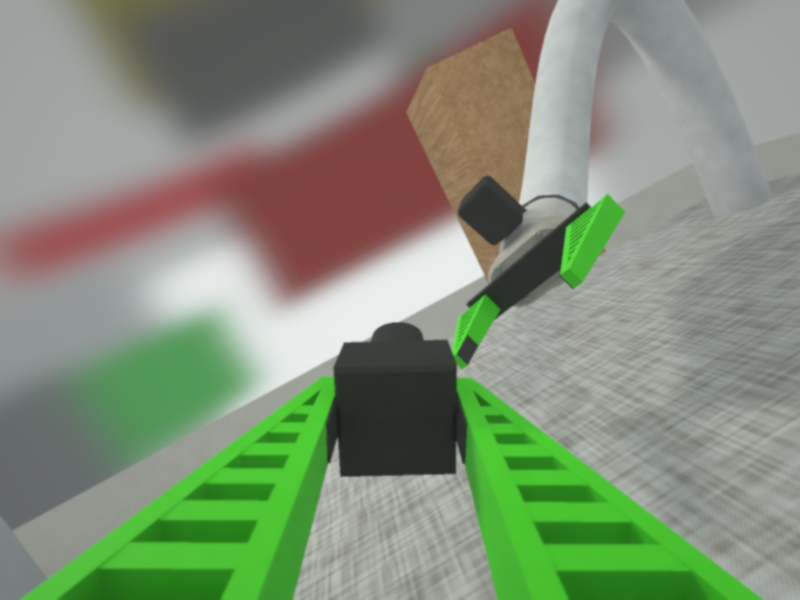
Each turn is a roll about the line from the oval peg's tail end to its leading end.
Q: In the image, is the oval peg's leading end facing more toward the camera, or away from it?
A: away
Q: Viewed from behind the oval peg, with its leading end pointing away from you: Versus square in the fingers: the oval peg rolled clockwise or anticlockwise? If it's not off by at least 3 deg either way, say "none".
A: none
